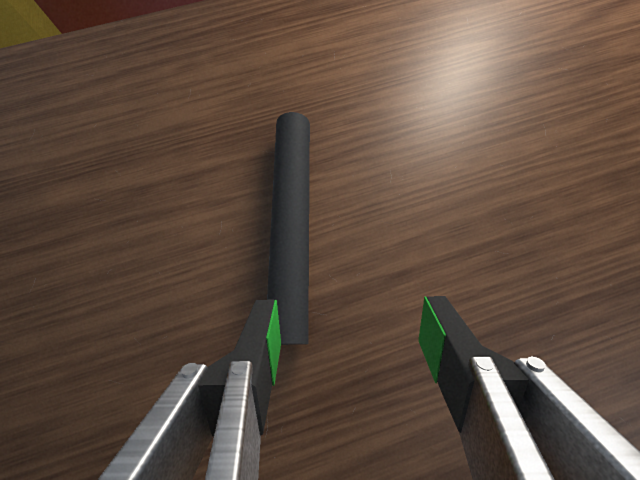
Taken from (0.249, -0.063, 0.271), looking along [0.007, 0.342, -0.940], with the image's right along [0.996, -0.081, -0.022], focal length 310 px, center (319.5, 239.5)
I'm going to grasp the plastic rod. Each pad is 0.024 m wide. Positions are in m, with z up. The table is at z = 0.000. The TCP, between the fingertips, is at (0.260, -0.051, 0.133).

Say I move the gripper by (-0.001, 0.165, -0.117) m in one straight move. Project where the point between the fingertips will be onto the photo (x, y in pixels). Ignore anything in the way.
(320, 157)

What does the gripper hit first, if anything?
The plastic rod
